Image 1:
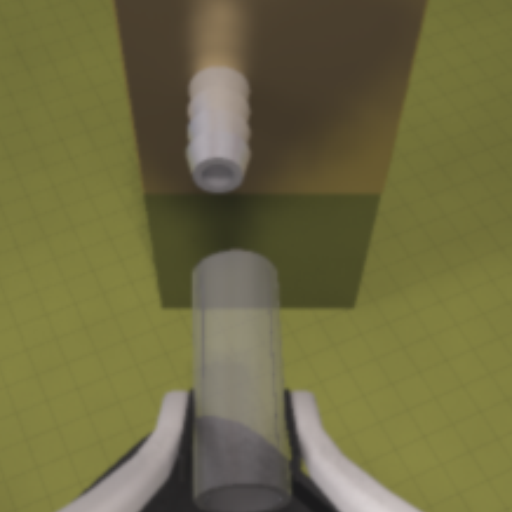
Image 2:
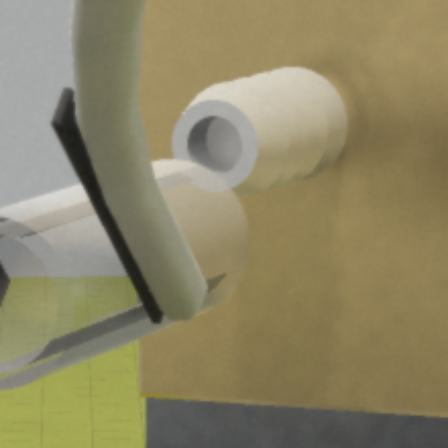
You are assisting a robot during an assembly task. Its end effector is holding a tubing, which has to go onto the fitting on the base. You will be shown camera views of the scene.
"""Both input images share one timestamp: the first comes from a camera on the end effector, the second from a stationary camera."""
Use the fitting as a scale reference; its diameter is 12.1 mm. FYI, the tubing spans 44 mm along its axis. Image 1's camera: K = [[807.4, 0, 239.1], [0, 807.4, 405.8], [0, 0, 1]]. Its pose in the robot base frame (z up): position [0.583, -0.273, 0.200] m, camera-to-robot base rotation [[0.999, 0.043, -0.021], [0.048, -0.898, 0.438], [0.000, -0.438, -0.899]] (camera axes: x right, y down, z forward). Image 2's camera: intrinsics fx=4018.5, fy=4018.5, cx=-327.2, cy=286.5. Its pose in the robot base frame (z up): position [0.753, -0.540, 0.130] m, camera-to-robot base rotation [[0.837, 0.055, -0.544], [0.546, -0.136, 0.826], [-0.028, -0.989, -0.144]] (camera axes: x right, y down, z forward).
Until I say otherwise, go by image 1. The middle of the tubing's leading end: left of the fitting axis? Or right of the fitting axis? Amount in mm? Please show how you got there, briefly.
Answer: Leading end at [234, 275], fitting at [218, 175]
Gap along the axis ≈ 17.5 mm
Pushed straight on, it lands at [235, 201]
Its miss has a component of 17.3 px right
Scale that way ≈ 5.23 px/mm
Offset = 17.3 / 5.23 = 3.3 mm
Answer: right, 3.3 mm
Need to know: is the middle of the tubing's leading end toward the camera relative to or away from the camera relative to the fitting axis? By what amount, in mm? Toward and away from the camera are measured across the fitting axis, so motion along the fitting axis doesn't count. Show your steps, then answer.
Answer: Image 1: leading end at [234, 275], fitting at [218, 175]
Image 2: leading end at [175, 238], fitting at [214, 145]
Let g be the gap along the axis, d the offset away from image 1's camera, and s the offset to the right in image 1
s ≈ 3.3 mm
In image 1 it looks 17.7 mm out along the axis: 0.74 g + 0.67 d - 0.01 s = 17.7
In image 2 it looks 7.8 mm across the axis (down is positive): 0.95 d + 0.3 s = 7.8
Solving: g = 17.5 mm, d = 7.2 mm
Answer: away, 7.2 mm
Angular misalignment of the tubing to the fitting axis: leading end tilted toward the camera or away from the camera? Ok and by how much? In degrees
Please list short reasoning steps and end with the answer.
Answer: If it were straight, the tubing would be seen about 55° from end-on
It's seen about 55° from end-on
Its back end leans 55 - 55 = 0°
Answer: 0°
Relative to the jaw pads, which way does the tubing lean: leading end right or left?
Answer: left
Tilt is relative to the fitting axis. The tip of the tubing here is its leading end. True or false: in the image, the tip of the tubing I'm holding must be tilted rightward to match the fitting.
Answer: True
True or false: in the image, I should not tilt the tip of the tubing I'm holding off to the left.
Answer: True
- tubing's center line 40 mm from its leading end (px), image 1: [242, 476]
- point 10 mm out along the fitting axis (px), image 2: [175, 156]
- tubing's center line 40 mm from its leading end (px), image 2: [11, 296]
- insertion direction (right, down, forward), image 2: [0.51, -0.14, 0.85]
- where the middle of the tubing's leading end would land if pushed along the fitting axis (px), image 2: [244, 216]
